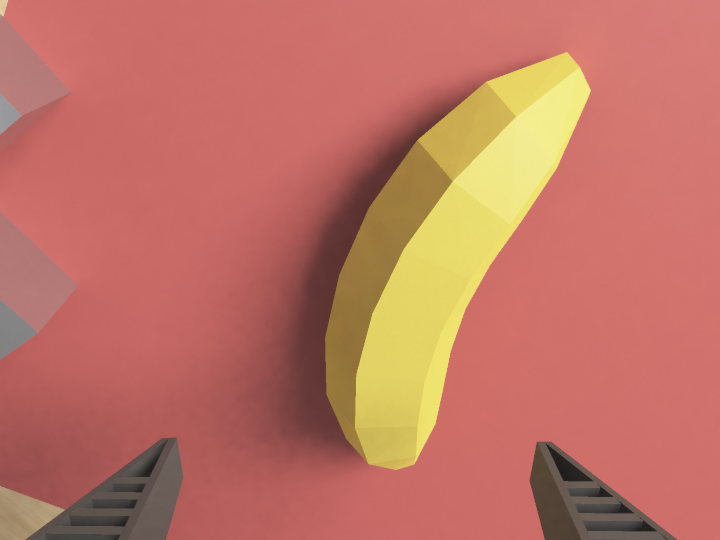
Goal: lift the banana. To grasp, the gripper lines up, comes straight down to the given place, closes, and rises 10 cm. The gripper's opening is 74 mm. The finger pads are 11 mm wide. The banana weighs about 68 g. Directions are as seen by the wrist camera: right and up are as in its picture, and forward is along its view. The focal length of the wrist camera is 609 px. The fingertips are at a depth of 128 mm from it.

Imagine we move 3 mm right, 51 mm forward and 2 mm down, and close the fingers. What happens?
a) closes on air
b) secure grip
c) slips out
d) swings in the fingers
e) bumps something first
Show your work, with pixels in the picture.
Open fingertips: [243, 411] and [495, 413]
Their height above the table: 10 mm
Way in: clear.
The fingers overlap it by 17 mm from their tips.
Width at the pads: 30 mm
Once gripped, the pads press on it about 10° from head-on.
Weight: about 68 g
Center of mass: [420, 294], 43 mm horizontally from the middle of where it's gripped
The pads can hold that.
Answer: b
